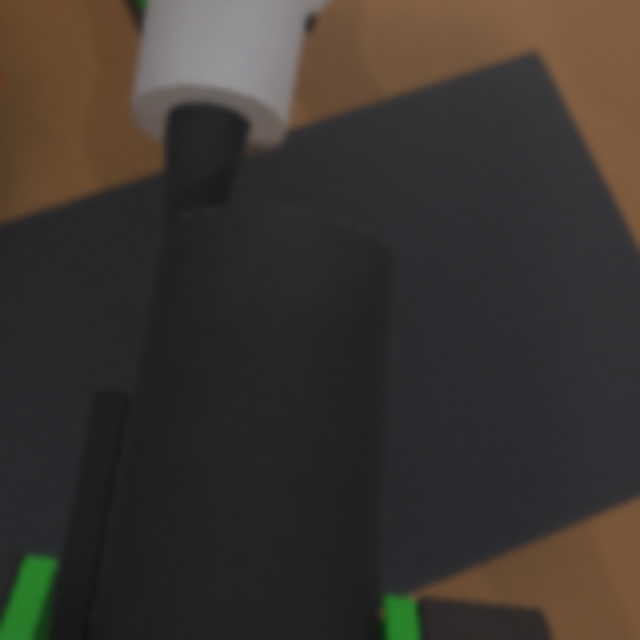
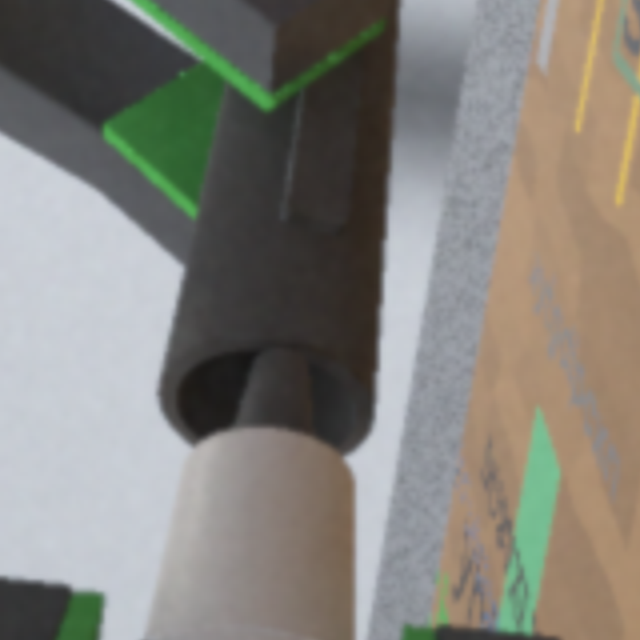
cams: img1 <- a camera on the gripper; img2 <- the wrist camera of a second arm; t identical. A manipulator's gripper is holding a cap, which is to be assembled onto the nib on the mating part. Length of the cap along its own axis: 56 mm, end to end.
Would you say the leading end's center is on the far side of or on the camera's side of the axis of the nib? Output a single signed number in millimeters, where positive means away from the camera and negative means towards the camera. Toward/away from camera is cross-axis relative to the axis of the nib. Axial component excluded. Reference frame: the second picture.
+7.3
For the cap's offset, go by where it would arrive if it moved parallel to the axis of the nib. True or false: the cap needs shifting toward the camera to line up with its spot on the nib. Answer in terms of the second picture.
True
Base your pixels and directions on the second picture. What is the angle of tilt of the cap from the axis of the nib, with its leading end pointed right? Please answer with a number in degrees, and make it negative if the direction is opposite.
-1
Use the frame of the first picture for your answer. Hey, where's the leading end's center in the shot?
(277, 251)
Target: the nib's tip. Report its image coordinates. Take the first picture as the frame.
(189, 234)
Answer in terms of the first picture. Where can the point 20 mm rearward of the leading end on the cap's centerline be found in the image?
(243, 552)
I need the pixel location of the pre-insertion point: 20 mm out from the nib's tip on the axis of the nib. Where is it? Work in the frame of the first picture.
(140, 527)
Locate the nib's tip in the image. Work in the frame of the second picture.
(281, 365)
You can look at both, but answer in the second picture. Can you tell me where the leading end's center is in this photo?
(265, 409)
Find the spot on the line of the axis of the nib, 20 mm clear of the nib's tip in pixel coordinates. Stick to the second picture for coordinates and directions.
(302, 175)
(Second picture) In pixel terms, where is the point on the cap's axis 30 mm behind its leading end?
(303, 142)
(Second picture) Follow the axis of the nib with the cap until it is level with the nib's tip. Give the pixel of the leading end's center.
(264, 417)
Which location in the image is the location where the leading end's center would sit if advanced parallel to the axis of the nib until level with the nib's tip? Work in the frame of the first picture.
(278, 241)
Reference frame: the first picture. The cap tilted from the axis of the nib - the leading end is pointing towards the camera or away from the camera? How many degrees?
Towards, 1°
